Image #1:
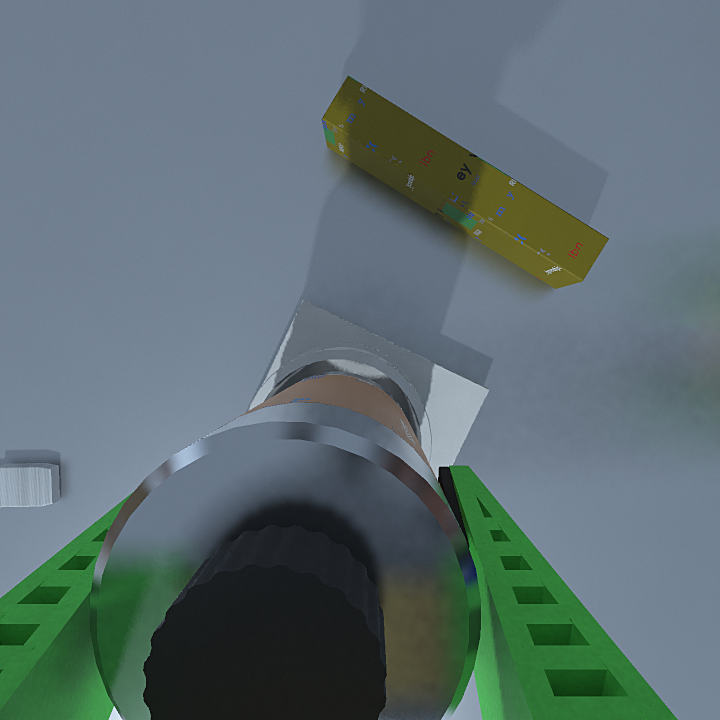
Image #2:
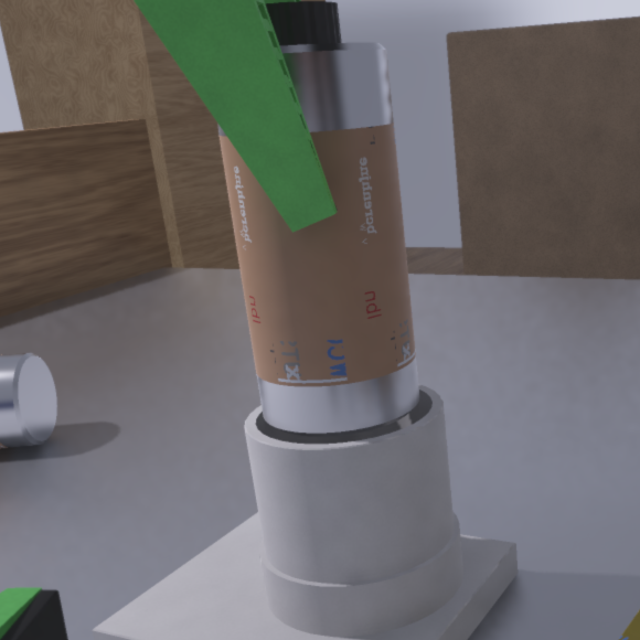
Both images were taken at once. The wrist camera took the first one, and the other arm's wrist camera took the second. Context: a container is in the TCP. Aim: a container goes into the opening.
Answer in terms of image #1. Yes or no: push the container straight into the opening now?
Yes. It's lined up and straight, so slide it straight in.
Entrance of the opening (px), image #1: (337, 443)
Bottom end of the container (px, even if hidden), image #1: (337, 445)
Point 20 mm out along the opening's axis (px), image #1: (333, 456)
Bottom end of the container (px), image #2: (343, 409)
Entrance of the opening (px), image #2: (345, 410)
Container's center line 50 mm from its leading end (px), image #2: (324, 266)
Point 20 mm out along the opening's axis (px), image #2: (338, 354)
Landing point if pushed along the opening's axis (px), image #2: (343, 410)
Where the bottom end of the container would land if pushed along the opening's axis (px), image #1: (337, 445)
